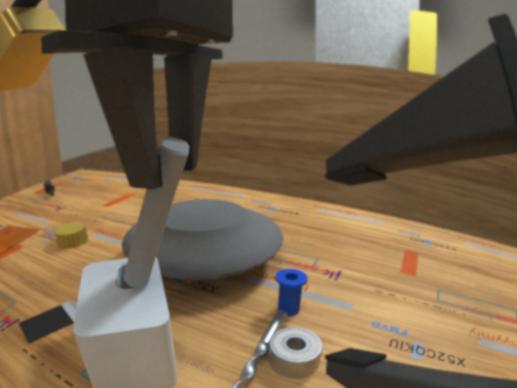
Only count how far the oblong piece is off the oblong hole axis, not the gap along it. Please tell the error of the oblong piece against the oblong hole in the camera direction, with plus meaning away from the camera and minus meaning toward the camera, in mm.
-6.3 mm

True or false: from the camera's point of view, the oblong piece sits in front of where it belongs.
True

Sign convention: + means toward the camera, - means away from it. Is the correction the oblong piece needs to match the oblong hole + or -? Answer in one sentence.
The correction is -.

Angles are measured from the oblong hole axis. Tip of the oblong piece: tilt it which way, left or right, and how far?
19° to the right

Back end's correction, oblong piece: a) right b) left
b

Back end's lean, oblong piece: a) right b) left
a

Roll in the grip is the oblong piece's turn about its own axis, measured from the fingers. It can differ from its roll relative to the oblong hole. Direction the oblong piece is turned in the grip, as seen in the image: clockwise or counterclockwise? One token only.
counterclockwise

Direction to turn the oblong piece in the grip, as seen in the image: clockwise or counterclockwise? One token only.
clockwise

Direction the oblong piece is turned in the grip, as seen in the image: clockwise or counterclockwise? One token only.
counterclockwise

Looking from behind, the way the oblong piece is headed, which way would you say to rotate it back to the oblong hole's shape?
Counterclockwise.

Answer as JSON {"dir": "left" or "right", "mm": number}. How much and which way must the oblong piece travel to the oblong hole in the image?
{"dir": "left", "mm": 4.7}

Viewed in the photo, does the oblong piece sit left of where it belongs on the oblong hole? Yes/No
No

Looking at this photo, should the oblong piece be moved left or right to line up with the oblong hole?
It should be moved left.

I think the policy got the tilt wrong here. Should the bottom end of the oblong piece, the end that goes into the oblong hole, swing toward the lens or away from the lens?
toward

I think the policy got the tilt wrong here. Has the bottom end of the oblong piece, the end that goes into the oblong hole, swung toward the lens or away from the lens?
away

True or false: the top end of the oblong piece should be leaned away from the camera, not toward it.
True
